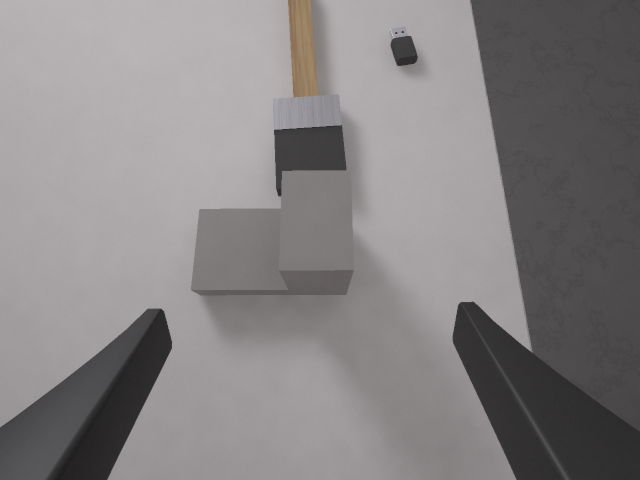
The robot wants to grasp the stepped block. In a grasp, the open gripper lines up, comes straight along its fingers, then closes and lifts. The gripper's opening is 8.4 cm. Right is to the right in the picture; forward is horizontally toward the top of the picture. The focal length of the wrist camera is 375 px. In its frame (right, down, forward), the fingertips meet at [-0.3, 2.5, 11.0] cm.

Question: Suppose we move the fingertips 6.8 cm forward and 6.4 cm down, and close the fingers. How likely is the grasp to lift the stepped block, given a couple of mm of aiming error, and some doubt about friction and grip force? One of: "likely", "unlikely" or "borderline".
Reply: likely

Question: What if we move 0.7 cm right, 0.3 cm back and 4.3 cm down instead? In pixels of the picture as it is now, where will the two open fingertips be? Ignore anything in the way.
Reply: [228, 343] and [438, 338]

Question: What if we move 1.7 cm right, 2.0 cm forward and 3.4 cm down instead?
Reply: [251, 284] and [463, 279]

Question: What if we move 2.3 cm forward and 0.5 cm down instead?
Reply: [182, 256] and [442, 250]

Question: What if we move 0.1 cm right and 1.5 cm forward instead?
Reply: [177, 277] and [453, 271]
